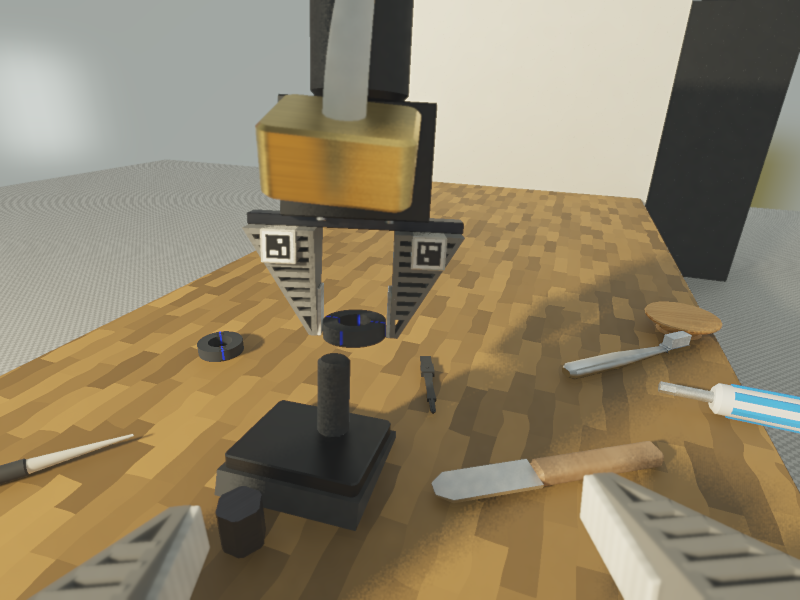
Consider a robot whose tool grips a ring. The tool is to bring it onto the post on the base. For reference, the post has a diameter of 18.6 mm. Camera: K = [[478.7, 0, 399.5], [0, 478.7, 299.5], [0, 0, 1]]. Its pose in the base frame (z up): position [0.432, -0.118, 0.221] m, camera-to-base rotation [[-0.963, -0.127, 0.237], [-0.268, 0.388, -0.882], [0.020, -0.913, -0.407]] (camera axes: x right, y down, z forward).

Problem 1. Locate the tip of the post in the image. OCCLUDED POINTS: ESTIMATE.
[334, 358]
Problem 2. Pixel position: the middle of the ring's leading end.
[354, 335]
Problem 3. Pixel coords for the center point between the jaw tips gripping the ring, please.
[354, 333]
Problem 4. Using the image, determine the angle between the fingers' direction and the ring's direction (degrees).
2
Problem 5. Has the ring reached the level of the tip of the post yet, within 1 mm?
no
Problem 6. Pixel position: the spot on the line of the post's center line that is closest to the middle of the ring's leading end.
[334, 337]
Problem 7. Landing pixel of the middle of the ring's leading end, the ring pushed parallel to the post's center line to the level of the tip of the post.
[354, 355]
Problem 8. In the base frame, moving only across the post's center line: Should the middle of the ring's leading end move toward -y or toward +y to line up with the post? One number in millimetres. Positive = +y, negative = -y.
8
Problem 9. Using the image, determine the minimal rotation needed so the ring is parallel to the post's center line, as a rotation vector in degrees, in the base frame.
[1, -2, 0]
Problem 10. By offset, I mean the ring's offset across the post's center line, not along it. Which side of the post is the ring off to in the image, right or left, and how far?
Right, 11 mm
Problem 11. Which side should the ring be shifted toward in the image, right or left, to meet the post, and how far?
Left, 11 mm
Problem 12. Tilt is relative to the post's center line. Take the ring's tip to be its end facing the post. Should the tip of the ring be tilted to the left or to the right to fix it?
The tip should be tilted to the left.
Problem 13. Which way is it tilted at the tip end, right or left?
right
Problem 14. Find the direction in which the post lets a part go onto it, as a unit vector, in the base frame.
[0.00, 0.12, -0.99]
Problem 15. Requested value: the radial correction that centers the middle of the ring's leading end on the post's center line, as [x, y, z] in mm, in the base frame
[9.2, 7.5, 0.9]
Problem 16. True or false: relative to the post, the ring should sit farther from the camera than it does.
False
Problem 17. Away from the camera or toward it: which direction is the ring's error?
Away from the camera.
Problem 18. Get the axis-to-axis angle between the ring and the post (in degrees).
2
